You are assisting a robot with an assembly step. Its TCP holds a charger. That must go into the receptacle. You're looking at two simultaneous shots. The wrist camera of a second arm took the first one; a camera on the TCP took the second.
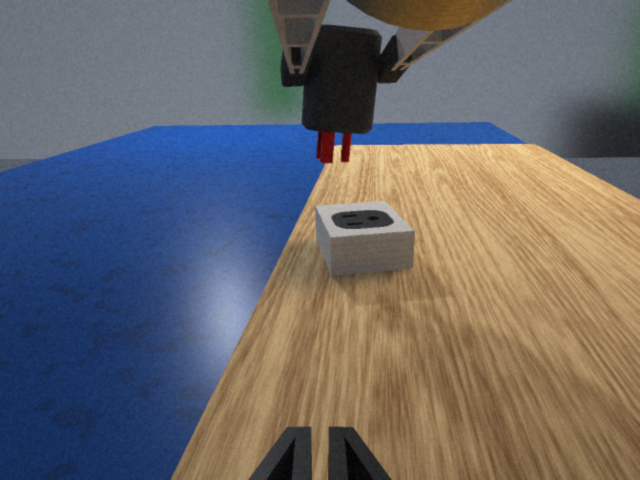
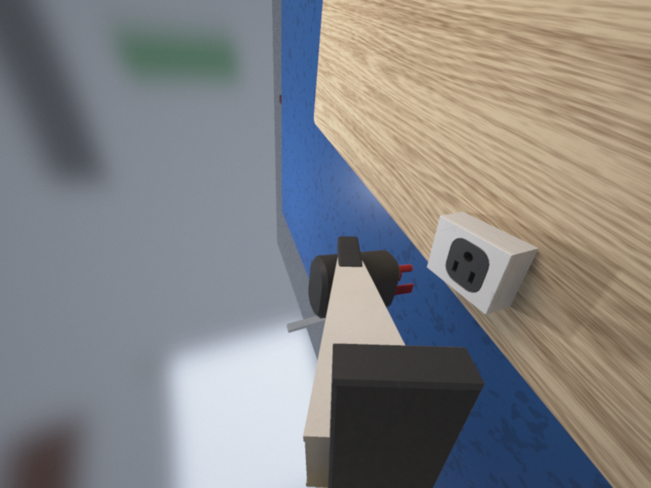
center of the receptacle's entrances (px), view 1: (361, 218)
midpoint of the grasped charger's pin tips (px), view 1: (333, 161)
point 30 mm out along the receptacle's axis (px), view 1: (362, 161)
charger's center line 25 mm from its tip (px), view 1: (337, 112)
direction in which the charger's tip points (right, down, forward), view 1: [-0.07, 0.94, 0.32]
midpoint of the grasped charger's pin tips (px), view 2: (408, 275)
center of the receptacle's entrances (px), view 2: (465, 265)
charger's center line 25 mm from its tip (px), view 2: (374, 280)
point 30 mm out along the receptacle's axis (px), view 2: (425, 275)
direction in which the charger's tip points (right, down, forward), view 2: [0.93, -0.07, 0.35]
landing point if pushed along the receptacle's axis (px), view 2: (442, 267)
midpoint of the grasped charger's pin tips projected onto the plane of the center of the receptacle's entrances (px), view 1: (334, 211)
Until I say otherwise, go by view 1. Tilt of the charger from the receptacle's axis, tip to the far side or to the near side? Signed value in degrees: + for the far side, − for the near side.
-3
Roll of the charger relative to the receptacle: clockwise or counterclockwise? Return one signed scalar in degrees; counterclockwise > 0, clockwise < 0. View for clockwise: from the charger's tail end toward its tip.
+1
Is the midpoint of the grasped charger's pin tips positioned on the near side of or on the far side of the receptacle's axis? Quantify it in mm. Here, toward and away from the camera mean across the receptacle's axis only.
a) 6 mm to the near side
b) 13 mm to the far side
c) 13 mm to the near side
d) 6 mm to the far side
b
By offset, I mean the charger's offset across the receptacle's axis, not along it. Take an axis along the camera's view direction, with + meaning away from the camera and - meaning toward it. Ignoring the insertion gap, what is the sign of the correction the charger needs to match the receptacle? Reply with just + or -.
-
